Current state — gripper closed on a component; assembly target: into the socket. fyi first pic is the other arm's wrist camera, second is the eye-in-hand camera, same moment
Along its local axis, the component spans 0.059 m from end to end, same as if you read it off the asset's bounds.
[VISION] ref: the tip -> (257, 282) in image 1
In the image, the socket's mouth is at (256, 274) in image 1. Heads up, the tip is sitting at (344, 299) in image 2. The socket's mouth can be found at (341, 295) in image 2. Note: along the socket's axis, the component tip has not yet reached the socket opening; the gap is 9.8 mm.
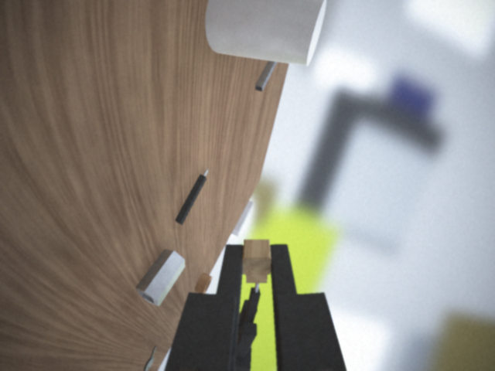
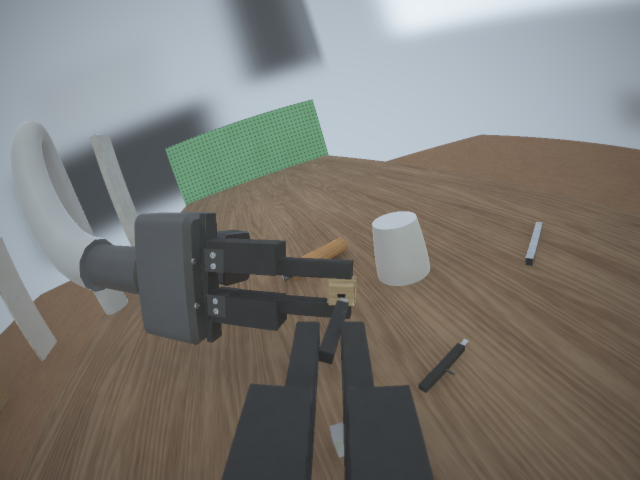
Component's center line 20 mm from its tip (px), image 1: (253, 301)
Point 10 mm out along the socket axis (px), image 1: (256, 284)
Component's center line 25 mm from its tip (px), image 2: (337, 319)
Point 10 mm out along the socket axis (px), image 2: (340, 300)
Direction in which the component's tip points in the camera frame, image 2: [0.21, -0.26, 0.94]
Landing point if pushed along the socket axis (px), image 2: (344, 295)
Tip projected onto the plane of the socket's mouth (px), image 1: (257, 272)
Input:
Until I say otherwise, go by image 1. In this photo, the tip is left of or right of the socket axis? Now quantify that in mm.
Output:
0.7 mm right
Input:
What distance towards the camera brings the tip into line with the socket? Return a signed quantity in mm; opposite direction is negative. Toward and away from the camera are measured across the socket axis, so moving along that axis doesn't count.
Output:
+1.9
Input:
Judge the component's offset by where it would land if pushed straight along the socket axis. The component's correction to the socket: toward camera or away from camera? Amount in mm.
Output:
Toward camera, 1.9 mm.
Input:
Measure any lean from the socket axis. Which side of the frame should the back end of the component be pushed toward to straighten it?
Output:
Right
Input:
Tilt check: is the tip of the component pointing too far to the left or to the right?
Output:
right
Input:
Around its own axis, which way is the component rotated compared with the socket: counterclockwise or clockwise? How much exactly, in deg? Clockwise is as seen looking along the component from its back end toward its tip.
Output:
Can't tell exactly from this view: probably between 16 degrees clockwise and 19 degrees counterclockwise. A closer look or another angle would help.
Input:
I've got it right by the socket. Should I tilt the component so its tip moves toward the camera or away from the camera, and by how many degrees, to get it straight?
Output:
Tip toward the camera, 6°
